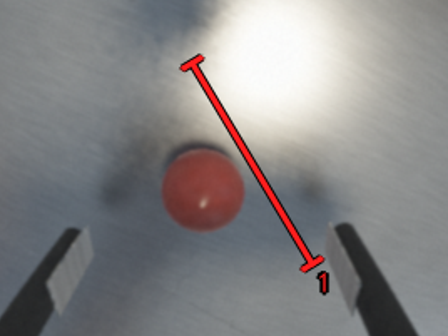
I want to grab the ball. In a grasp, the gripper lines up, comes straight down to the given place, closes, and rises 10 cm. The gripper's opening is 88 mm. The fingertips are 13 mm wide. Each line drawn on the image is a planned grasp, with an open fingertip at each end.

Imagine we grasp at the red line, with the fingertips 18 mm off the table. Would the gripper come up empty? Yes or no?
Yes
